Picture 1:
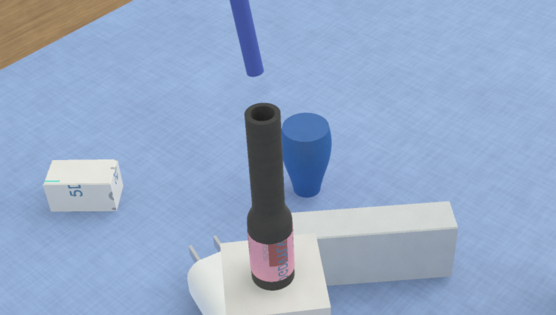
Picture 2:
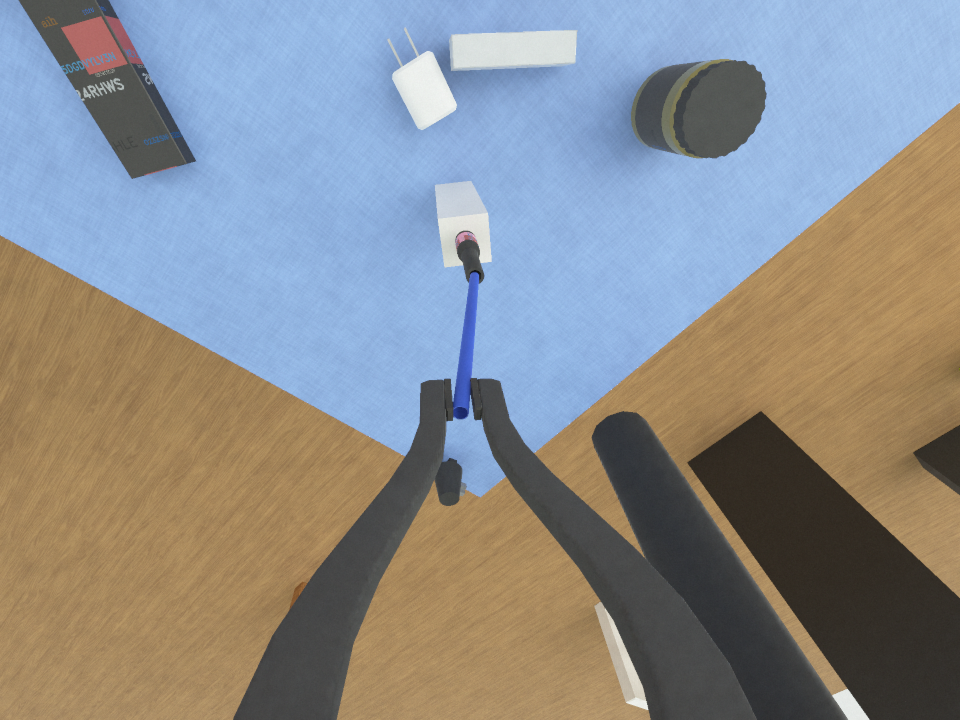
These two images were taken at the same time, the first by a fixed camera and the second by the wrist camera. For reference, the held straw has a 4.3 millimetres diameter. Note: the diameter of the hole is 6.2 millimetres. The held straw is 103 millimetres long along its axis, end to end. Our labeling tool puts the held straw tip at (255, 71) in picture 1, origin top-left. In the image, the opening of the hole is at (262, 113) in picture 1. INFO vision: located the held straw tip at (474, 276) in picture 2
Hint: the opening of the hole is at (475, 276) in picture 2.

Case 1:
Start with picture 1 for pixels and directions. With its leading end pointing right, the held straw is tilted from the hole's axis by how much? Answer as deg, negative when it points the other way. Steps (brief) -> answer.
Leading end at (255, 71)
10 mm back along its center line: (247, 36)
If it were straight, that would be at (252, 36)
The difference has a component of 5.5 px left
At about 4.24 px/mm, that's 5.5 / 4.24 = 1.3 mm
Its back end leans asin(1.3 / 10) = 7° that way, so its leading end points right
Answer: 7

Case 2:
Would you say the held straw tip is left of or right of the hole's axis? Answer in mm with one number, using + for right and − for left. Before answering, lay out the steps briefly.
Leading end at (255, 71), hole at (262, 113)
Gap along the axis ≈ 10.1 mm
Pushed straight in, it lands at (257, 105)
Its miss has a component of 4.3 px left
Scale that way ≈ 4.0 px/mm
Offset = 4.3 / 4.0 = 1.1 mm
Answer: -1.1

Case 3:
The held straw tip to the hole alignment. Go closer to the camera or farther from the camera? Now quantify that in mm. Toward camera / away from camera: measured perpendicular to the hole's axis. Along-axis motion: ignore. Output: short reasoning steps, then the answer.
Picture 1: leading end at (255, 71), hole at (262, 113)
Picture 2: leading end at (474, 276), hole at (475, 276)
Let g be the gap along the axis, d the offset away from picture 1's camera, and s the offset to the right in picture 1
s ≈ -1.1 mm
In picture 1 it looks 10.2 mm out along the axis: 0.8 g + 0.6 d = 10.2
In picture 2 it looks 0.2 mm out along the axis: 0.36 g - 0.91 d + 0.19 s = 0.2
Solving: g = 10.1 mm, d = 3.5 mm
Answer: 3.5 mm closer

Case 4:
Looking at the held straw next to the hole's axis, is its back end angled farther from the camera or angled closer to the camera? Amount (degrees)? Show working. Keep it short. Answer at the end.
If it were straight, the held straw would be seen about 56° from end-on
It's seen about 58° from end-on
Its back end leans 58 - 56 = 2° farther from the camera, so its leading end points closer to the camera
Answer: 2° farther
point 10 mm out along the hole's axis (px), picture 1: (260, 80)
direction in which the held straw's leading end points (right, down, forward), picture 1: [0.17, 0.77, 0.62]
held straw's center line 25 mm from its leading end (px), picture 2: (472, 297)
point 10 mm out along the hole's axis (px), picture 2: (477, 283)
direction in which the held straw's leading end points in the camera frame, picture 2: [0.02, -0.50, 0.86]
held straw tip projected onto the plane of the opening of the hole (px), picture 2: (472, 269)

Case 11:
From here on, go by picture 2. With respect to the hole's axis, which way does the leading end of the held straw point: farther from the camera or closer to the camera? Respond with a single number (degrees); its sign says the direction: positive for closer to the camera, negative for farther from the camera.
-3

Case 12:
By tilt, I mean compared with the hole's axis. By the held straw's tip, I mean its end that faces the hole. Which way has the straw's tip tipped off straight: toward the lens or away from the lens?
Away from the lens, by 3°.
